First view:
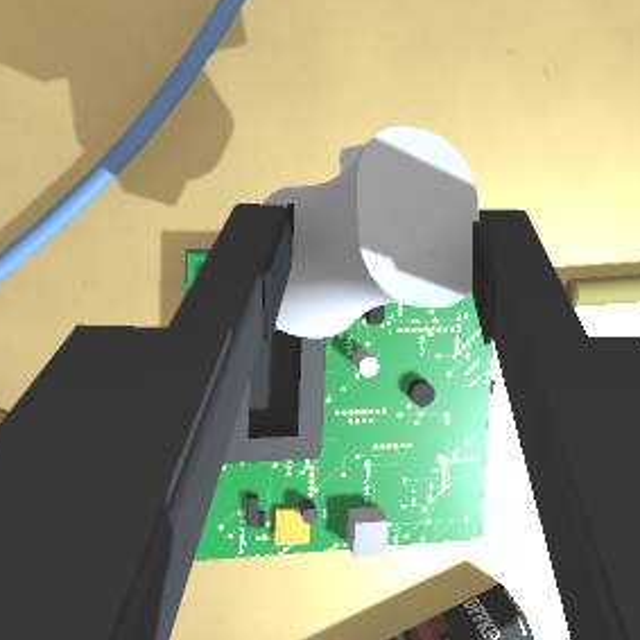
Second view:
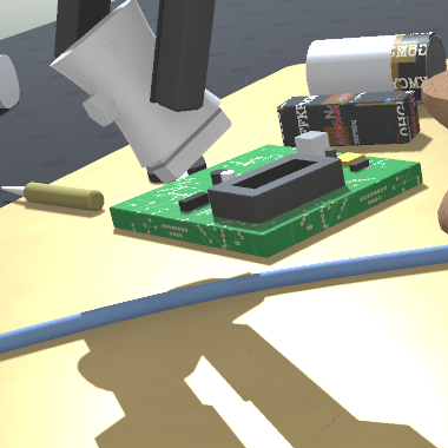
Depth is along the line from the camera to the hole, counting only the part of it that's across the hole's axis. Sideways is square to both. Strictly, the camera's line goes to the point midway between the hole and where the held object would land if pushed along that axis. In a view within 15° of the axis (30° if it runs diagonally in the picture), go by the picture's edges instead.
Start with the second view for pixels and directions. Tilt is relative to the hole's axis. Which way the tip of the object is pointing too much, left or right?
It points too much to the right.

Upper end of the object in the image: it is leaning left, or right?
left

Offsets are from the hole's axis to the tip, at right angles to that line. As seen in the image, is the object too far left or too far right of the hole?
Too far left

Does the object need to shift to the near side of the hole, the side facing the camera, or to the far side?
far
